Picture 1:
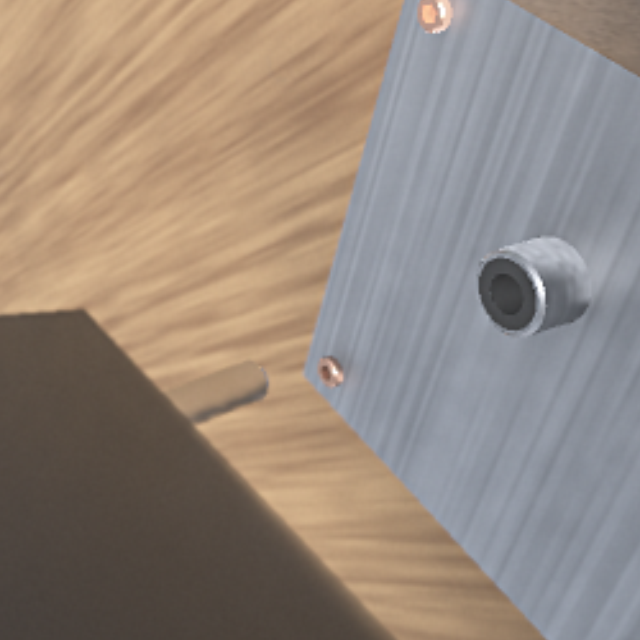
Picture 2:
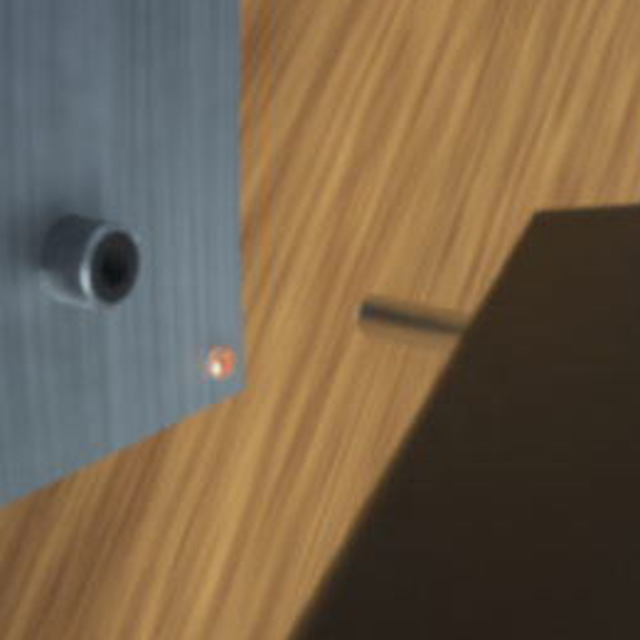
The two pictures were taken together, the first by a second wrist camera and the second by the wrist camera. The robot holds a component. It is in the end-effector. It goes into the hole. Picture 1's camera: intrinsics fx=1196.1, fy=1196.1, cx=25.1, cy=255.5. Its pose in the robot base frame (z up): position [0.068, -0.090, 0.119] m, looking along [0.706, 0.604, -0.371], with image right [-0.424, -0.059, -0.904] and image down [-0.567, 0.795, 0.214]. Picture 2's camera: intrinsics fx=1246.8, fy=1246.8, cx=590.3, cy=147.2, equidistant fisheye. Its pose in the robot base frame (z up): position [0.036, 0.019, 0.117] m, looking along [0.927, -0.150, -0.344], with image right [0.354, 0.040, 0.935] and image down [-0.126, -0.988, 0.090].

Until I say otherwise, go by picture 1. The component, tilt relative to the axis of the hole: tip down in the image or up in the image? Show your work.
Tip at (258, 378)
10 mm back along its center line: (172, 411)
If it were straight, that would be at (167, 405)
The difference has a component of 6.8 px down in the image
At about 11.1 px/mm, that's 6.8 / 11.1 = 0.6 mm
Its rear end leans asin(0.6 / 10) = 3° that way, so its tip points up in the image
Final answer: up
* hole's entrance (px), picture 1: (506, 294)
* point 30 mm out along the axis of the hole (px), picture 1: (269, 365)
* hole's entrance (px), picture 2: (114, 266)
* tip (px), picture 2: (364, 313)
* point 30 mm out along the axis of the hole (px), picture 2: (352, 311)
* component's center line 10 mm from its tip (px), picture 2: (456, 333)
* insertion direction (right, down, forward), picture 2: [-0.93, -0.09, 0.34]
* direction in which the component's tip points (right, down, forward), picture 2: [-0.90, -0.10, 0.42]
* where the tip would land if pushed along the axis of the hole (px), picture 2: (108, 266)
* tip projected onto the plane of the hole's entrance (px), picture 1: (512, 301)

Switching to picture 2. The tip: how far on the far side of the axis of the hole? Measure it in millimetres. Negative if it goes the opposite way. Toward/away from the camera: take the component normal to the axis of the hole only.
-1.0

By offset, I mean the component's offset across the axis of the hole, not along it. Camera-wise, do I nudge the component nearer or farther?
farther

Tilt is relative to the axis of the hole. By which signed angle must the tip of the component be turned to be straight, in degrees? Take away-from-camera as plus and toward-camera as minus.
-4°

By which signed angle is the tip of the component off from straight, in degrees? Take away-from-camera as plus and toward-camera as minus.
+4°
